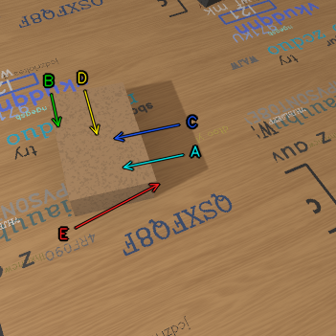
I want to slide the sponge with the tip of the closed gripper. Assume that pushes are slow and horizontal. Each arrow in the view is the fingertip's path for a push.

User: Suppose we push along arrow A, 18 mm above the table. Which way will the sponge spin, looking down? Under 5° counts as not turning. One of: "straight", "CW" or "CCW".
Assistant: CW
